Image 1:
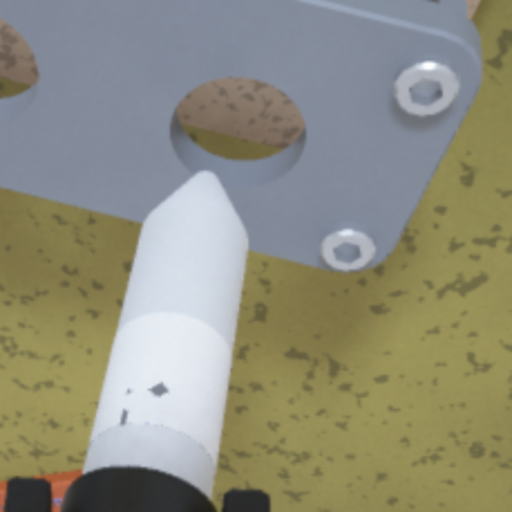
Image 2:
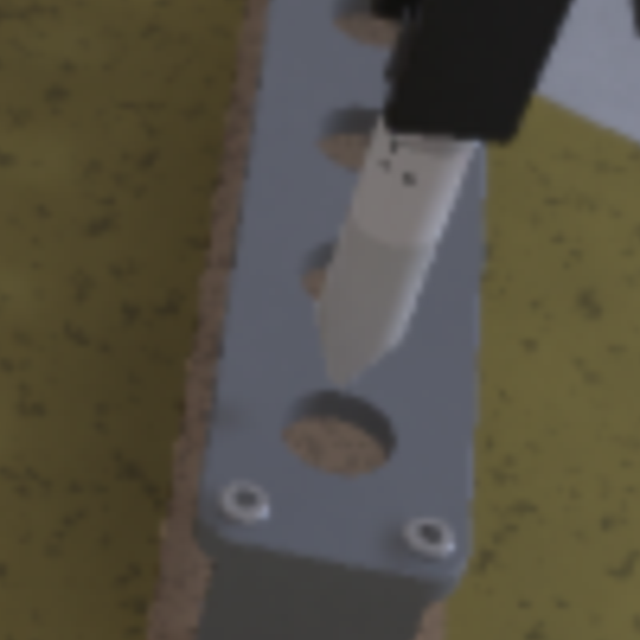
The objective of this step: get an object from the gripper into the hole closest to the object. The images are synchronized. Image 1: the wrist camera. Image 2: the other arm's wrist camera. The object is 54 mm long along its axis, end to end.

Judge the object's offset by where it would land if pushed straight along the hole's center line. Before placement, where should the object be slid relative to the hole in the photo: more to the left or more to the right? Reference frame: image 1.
It should be slid more to the right.
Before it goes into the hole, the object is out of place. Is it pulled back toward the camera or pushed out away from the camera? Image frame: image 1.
Pushed out
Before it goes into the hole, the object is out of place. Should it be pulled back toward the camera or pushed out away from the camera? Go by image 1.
Pulled back
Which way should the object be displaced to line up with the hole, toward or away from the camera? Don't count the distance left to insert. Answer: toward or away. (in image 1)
toward
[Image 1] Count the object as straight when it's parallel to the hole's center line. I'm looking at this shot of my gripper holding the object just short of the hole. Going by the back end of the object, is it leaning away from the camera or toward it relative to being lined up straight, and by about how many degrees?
Toward the camera, 3°
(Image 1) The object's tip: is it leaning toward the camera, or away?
away
